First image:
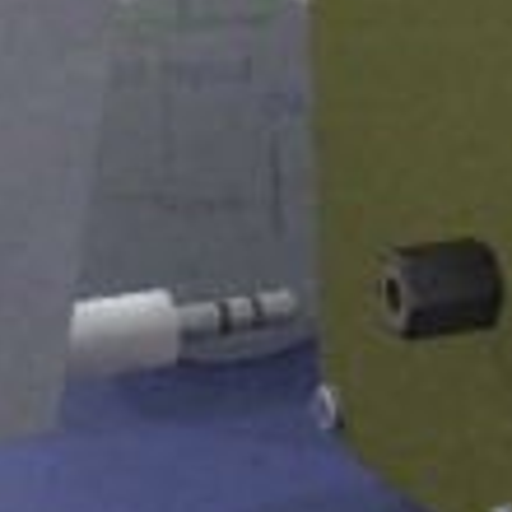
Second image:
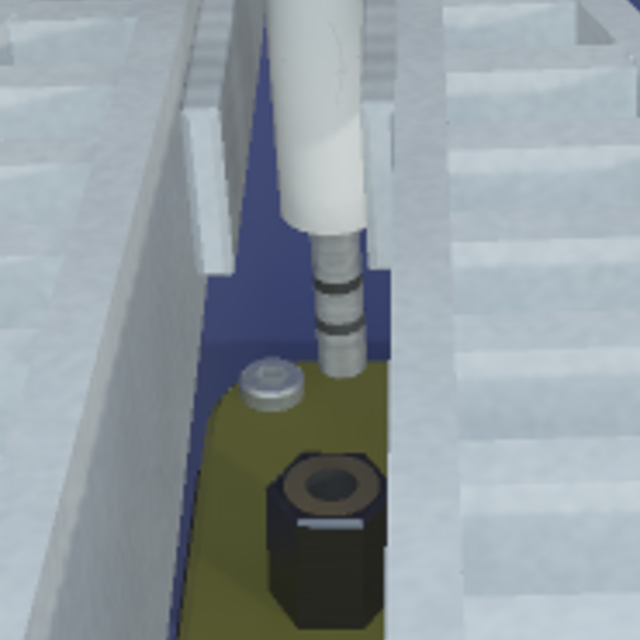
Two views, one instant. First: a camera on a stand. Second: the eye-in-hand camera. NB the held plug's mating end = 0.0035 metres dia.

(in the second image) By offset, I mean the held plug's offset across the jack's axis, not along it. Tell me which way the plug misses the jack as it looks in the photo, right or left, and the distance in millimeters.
Right, 1.0 millimeters
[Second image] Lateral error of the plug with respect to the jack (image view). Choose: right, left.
Right
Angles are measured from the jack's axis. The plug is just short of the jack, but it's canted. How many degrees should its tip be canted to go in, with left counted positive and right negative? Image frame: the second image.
+2.7°
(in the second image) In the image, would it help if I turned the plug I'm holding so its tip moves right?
No
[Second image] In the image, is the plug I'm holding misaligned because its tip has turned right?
Yes
